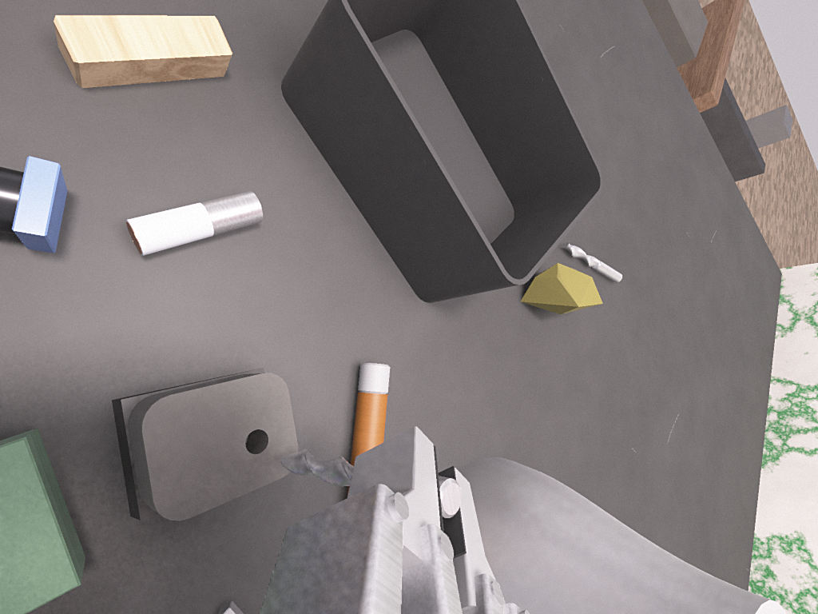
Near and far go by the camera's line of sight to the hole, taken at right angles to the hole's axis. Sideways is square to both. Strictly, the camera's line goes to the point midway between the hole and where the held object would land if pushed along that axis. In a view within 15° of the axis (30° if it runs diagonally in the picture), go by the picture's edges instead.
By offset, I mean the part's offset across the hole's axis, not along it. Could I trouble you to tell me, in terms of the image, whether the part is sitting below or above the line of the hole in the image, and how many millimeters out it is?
Below, 3.2 mm

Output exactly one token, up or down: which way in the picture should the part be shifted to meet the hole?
up

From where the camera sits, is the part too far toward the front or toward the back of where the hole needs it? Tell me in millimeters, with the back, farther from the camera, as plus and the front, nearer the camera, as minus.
+7.0 mm
